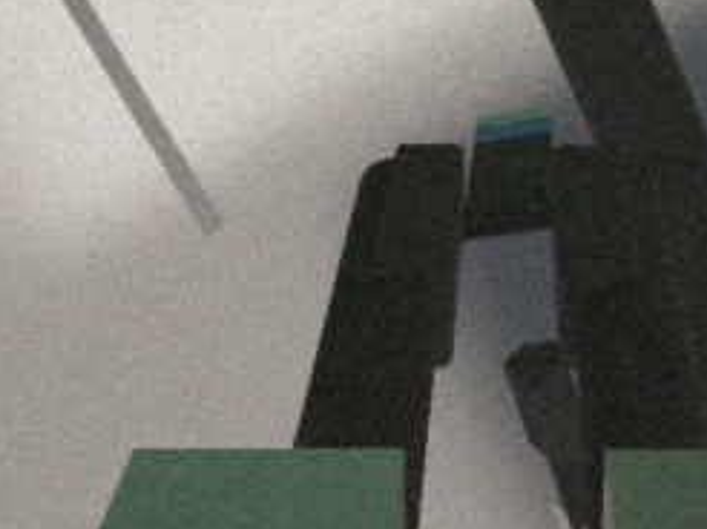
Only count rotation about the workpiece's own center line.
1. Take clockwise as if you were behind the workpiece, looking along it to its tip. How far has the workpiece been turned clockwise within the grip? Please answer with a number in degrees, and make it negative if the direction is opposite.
-10.6
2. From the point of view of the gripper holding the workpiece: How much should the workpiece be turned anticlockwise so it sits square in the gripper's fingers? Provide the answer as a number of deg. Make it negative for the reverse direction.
-10.6
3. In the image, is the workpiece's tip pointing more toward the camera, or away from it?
away
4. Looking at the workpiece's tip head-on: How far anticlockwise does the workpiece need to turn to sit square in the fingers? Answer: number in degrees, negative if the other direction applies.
10.6
